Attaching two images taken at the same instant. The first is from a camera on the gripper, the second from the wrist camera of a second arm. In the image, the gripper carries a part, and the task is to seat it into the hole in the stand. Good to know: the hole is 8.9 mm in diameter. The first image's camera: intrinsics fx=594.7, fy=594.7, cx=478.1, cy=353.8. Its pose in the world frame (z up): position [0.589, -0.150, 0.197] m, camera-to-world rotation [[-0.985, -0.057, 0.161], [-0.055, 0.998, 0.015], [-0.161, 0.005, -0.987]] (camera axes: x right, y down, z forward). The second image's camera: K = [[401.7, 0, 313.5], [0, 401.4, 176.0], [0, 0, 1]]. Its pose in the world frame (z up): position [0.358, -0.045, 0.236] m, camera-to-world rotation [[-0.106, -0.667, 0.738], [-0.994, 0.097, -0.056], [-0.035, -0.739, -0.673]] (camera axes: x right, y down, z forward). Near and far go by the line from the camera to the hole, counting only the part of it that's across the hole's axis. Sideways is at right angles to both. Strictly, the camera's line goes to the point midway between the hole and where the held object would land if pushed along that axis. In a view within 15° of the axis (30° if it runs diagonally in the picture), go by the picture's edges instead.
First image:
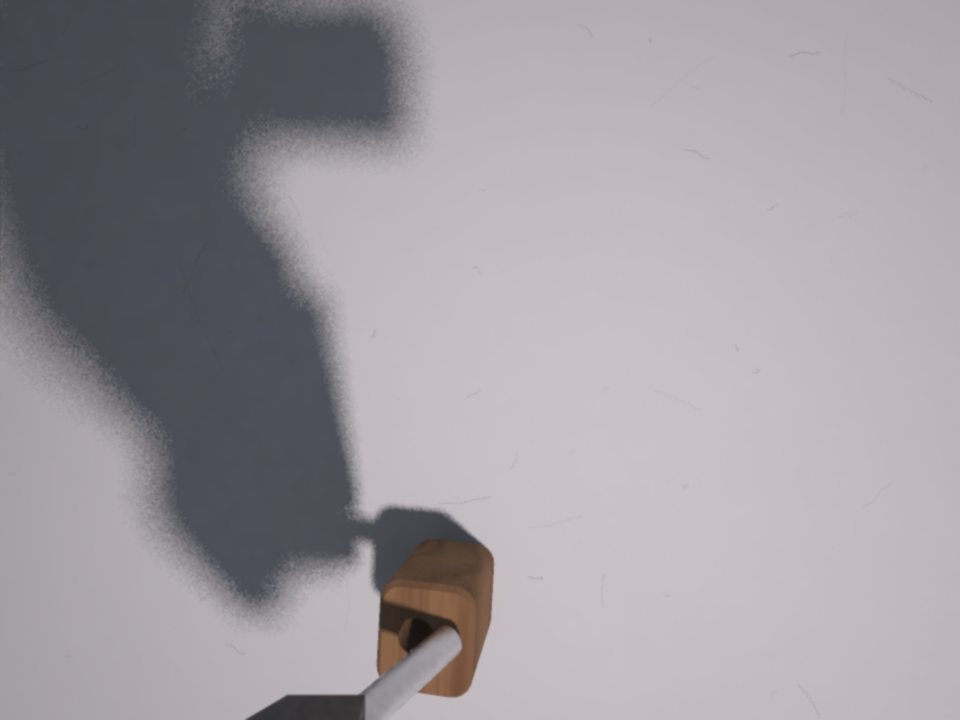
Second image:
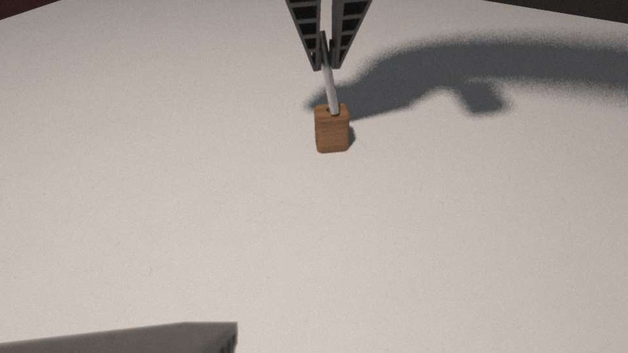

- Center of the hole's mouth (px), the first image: (416,636)
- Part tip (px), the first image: (450,639)
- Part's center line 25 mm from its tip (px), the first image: (375,704)
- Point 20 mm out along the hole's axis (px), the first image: (389,684)
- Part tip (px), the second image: (335,114)
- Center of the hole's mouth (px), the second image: (331,109)
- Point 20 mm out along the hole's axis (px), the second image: (331,86)
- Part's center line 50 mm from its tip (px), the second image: (322,46)
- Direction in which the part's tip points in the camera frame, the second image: [0.19, 0.92, 0.34]
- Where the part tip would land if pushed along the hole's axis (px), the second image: (335,115)
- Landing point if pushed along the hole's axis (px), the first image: (451,636)

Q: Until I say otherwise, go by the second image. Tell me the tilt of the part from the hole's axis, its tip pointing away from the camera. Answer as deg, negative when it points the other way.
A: -22

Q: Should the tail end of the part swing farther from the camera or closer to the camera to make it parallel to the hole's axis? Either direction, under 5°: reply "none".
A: Closer

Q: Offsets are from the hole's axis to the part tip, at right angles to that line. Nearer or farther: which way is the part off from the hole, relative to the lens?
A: Nearer

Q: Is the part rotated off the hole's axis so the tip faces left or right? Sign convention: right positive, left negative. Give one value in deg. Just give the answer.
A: +10

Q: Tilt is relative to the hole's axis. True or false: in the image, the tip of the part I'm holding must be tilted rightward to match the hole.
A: False
